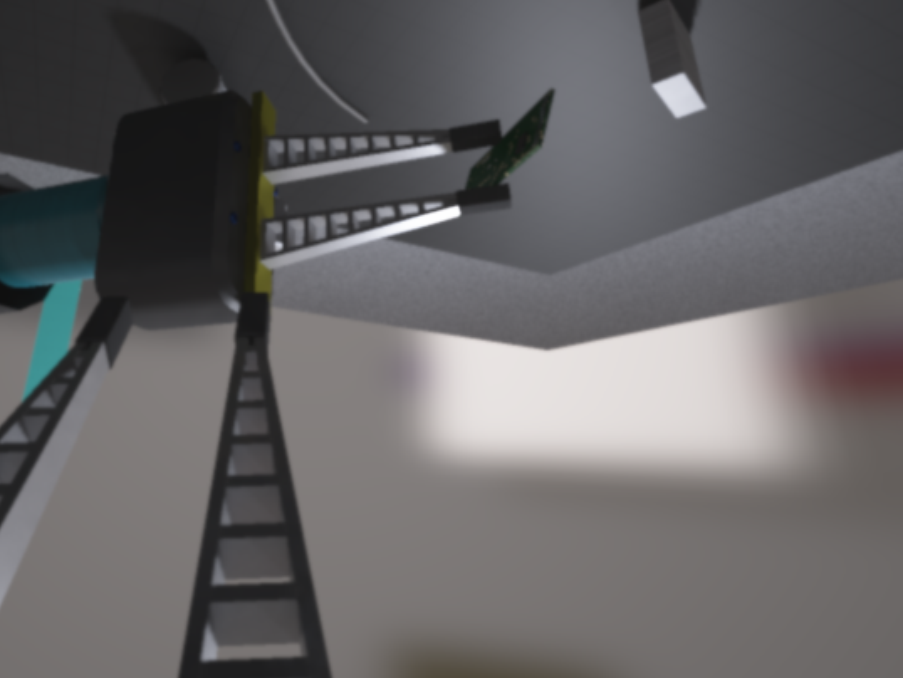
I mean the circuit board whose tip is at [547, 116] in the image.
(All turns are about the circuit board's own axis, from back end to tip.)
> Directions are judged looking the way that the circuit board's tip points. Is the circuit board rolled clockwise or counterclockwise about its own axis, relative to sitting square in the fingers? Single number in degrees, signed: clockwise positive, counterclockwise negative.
-19
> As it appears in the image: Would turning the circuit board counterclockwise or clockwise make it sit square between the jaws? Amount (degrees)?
counterclockwise, 19°
